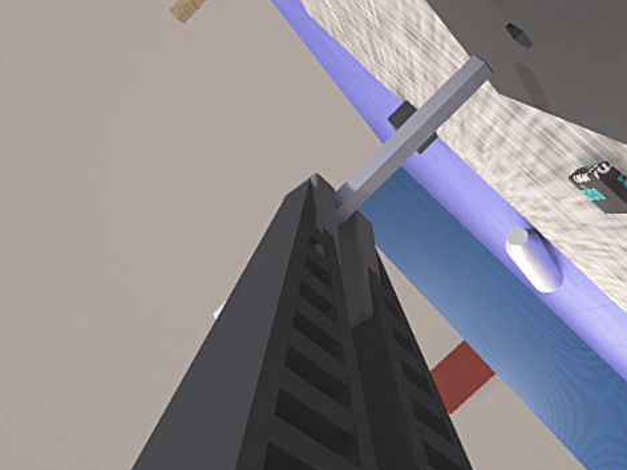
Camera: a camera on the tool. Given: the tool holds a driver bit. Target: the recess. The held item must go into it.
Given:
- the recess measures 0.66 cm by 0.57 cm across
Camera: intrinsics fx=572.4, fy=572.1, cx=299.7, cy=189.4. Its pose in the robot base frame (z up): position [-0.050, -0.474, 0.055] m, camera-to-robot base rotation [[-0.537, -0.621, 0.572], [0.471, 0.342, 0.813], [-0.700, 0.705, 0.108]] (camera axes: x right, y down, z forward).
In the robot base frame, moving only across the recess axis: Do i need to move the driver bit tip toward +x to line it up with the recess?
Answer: no

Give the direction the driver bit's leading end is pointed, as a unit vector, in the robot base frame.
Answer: [0.00, 0.00, -1.00]

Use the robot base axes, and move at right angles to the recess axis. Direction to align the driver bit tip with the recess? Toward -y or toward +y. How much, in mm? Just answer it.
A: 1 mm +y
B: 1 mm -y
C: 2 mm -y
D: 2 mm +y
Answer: C

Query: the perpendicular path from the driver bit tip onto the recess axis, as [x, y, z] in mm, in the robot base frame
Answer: [-2.4, -2.4, 0.0]

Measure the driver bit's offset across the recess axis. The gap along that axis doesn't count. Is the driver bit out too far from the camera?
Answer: Yes

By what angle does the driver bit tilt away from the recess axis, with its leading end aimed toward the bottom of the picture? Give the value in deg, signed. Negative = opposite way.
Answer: 0.0

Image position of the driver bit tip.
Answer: (483, 64)

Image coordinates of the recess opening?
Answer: (519, 35)

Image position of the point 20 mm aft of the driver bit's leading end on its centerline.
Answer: (404, 142)

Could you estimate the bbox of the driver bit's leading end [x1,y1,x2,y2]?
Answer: [472, 53, 494, 75]

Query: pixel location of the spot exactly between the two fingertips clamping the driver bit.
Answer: (328, 210)

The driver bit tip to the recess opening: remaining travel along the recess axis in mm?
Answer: 7 mm

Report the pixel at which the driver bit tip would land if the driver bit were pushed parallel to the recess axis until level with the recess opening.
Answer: (511, 37)

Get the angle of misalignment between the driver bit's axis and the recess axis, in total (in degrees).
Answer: 0.0°
